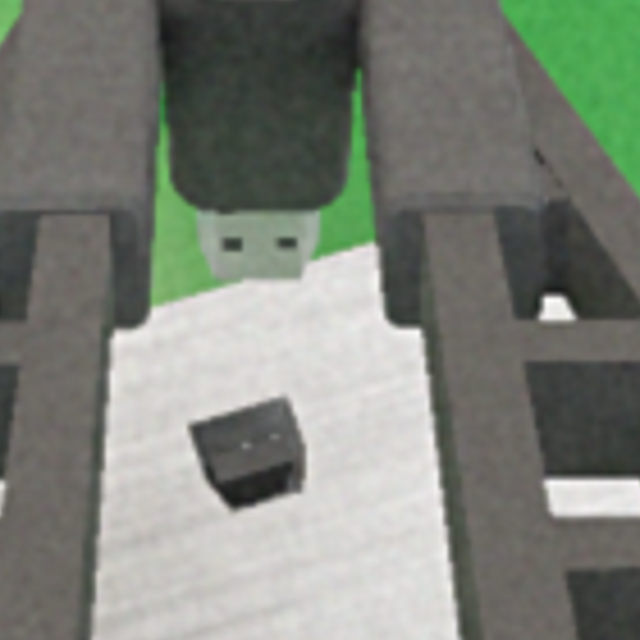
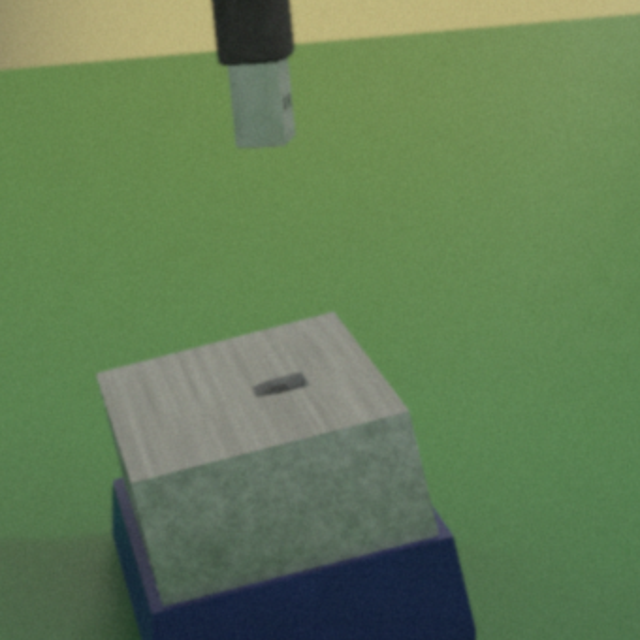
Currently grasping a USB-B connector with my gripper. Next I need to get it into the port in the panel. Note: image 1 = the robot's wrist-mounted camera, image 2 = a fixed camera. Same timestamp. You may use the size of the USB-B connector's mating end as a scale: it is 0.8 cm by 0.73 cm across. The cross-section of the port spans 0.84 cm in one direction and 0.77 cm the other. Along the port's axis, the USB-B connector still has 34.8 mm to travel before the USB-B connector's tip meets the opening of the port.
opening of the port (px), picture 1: (252, 455)
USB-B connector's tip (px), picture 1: (258, 232)
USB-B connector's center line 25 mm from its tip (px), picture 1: (259, 39)
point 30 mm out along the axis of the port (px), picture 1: (282, 340)
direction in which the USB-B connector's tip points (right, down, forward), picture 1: [0.02, 0.56, 0.83]
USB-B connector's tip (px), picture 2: (265, 143)
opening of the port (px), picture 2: (279, 385)
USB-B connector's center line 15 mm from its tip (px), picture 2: (254, 38)
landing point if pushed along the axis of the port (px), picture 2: (322, 374)
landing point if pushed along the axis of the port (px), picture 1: (227, 380)

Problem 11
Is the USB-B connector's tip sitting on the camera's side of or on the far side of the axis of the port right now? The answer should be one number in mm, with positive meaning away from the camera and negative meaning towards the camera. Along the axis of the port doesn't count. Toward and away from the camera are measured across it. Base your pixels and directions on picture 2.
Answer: 0.6

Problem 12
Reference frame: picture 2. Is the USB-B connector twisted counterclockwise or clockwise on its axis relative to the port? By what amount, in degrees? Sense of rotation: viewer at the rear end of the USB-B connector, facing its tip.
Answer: clockwise, 18°

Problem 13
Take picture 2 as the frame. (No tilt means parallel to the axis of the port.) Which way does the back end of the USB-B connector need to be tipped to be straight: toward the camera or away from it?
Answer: The back end needs to be tipped toward the camera.

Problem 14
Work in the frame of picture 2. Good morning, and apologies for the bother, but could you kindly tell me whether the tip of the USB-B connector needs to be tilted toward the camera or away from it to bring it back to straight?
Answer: Away

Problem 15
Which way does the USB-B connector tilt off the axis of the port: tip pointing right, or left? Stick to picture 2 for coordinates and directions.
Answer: left

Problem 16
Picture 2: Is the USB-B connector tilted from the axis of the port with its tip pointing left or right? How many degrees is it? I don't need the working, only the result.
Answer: left, 8°

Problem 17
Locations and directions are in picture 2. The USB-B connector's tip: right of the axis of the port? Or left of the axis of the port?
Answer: right

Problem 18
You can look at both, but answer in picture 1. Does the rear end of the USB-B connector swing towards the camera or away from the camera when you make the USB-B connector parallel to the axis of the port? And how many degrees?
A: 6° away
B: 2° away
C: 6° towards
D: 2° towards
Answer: C
